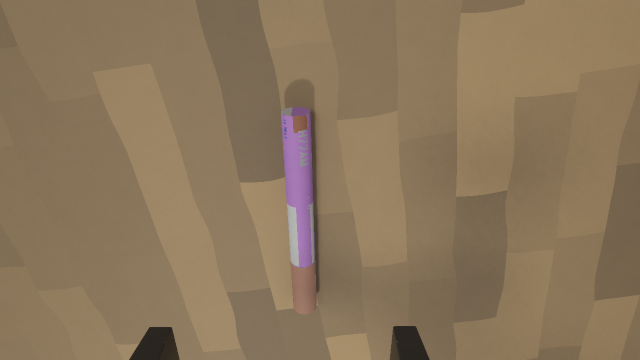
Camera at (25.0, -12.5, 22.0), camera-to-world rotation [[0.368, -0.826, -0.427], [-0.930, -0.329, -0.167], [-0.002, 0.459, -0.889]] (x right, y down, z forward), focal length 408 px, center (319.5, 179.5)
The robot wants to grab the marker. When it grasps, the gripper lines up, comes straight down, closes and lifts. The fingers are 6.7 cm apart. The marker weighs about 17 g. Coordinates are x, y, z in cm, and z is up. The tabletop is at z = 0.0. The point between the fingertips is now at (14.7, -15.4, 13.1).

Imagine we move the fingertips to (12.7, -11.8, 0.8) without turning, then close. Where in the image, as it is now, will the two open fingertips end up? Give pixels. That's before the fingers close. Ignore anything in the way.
(175, 183) and (289, 183)

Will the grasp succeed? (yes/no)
no

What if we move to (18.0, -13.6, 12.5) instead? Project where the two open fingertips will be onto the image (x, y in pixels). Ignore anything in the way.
(149, 242) and (383, 241)

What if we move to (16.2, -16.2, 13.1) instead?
(216, 327) and (438, 326)

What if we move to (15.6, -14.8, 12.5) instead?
(171, 313) and (383, 312)

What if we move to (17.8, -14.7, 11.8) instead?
(191, 243) and (409, 243)
